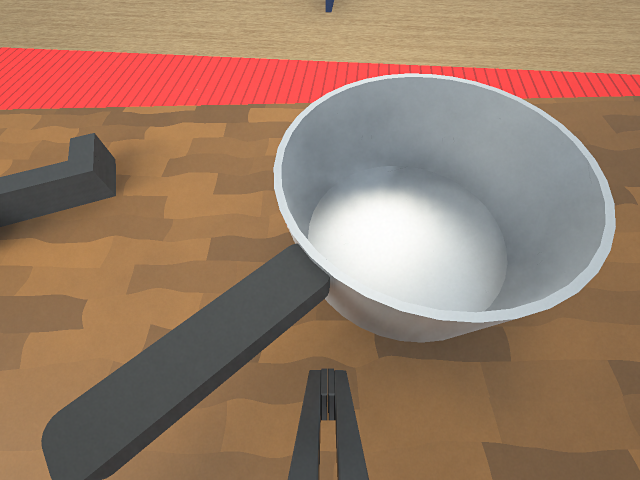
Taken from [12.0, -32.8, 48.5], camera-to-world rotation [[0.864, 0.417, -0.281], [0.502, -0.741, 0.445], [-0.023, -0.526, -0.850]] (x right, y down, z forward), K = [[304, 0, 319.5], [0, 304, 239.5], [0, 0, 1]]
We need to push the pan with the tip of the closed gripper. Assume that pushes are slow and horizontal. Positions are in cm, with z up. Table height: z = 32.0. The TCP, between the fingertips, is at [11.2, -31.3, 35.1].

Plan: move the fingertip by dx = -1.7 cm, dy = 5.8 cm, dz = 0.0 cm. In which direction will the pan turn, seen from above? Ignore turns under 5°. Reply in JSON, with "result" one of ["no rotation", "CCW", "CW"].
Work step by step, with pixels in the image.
The push goes from [327, 379] to [353, 253].
In the image, it goes mostly up.
The center of mass is at [406, 221]. Projected to the push's height, it's at [408, 214].
The push's line passes left of the center of mass.
Pushing up, left of the center of mass, turns it clockwise.
Answer: {"result": "CW"}
